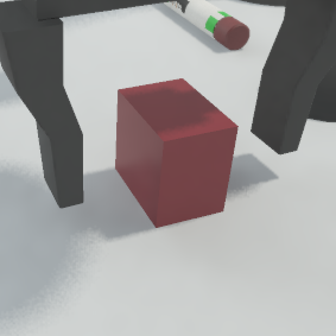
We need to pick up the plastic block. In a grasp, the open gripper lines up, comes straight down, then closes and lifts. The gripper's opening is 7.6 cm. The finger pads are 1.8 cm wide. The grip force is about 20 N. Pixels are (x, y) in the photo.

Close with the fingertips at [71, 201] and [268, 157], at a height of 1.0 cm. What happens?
It's held firmly, and lifts cleanly.
